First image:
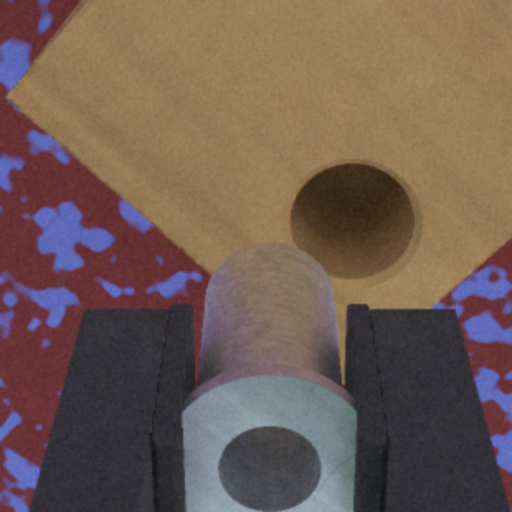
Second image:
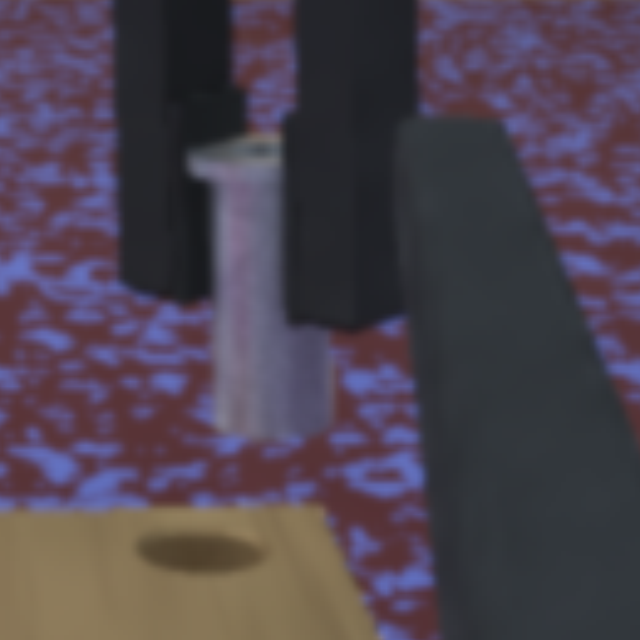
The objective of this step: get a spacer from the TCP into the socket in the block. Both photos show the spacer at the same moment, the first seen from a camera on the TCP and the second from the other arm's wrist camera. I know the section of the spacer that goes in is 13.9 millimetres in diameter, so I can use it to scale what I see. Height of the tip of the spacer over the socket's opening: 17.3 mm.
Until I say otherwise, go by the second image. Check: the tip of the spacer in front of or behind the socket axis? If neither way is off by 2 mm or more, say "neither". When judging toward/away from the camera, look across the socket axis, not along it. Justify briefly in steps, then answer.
The second image: tip at (273, 423), socket at (203, 548)
The first image: tip at (269, 301), socket at (351, 225)
Let g be the gap along the axis, d the offset away from the second image's camera, and s the offset to the right in the second image
s ≈ 7.9 mm
In the second image it looks 14.7 mm out along the axis: 0.93 g + 0.36 d = 14.7
In the first image it looks -8.7 mm across the axis (right is positive): 0.61 d - 0.79 s = -8.7
Solving: g = 17.4 mm, d = -4.0 mm
So: In front
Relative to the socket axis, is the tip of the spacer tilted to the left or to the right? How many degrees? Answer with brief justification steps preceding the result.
Tip at (273, 423)
30 mm back along its center line: (268, 173)
If it were straight, that would be at (280, 175)
The difference has a component of 11.5 px to the left
At about 8.62 px/mm, that's 11.5 / 8.62 = 1.3 mm
Its back end leans asin(1.3 / 30) = 2° that way, so its tip points to the right
So: Right, 2 degrees
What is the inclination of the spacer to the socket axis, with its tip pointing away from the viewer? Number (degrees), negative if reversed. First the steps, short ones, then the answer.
If it were straight, the spacer would be seen about 71° from end-on
It's seen about 74° from end-on
Its back end leans 74 - 71 = 3° away from the viewer, so its tip points toward the viewer
So: -3
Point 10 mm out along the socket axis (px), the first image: (351, 260)
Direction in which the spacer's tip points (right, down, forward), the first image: [0.00, -0.50, 0.86]
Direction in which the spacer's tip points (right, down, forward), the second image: [0.02, 0.99, 0.15]
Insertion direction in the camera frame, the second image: [-0.02, 0.98, 0.19]
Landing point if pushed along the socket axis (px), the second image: (269, 562)
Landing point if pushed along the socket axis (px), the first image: (278, 238)
